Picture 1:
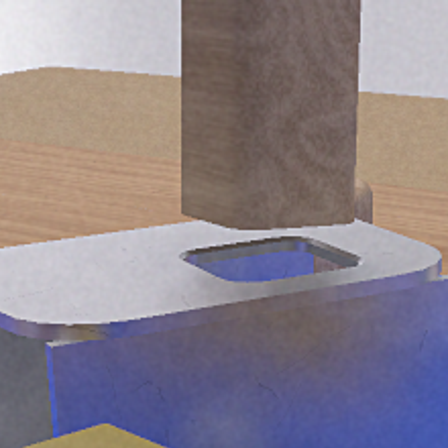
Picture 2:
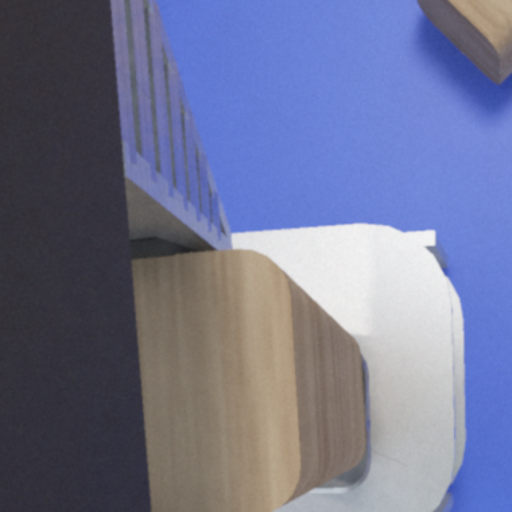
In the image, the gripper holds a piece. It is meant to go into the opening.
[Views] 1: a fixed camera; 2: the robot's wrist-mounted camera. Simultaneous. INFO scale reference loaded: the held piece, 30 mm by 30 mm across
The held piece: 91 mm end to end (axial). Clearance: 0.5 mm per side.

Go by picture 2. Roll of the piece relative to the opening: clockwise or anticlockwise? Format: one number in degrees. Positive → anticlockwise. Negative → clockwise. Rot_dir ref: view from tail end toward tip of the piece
2

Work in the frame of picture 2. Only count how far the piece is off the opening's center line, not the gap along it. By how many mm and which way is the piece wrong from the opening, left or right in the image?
1 mm right

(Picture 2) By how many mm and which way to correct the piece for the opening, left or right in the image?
1 mm left

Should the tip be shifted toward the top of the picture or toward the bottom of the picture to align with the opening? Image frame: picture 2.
Down

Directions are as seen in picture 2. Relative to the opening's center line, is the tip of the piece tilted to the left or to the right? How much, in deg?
4° left

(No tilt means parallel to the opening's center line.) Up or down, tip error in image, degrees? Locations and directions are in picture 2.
Down 3°

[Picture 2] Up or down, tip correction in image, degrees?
Up 3°

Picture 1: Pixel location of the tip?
[266, 217]

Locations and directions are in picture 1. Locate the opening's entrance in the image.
[270, 258]

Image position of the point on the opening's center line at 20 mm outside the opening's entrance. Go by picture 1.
[267, 163]

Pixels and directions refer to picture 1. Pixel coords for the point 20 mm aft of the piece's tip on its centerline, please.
[268, 121]

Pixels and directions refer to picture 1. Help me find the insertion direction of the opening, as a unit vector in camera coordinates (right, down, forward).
[0.02, 0.93, 0.38]

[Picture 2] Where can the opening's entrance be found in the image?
[296, 418]

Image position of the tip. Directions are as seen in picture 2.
[293, 403]

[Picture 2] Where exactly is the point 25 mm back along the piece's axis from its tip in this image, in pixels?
[271, 400]

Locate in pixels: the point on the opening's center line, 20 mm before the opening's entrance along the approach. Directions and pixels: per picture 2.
[273, 423]

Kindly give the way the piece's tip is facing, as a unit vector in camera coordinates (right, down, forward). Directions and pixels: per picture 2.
[0.16, -0.02, 0.99]

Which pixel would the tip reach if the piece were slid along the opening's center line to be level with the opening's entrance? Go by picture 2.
[301, 402]

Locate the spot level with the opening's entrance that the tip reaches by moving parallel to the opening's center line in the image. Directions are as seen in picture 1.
[267, 253]

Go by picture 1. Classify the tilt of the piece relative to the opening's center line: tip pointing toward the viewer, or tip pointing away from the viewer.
Toward
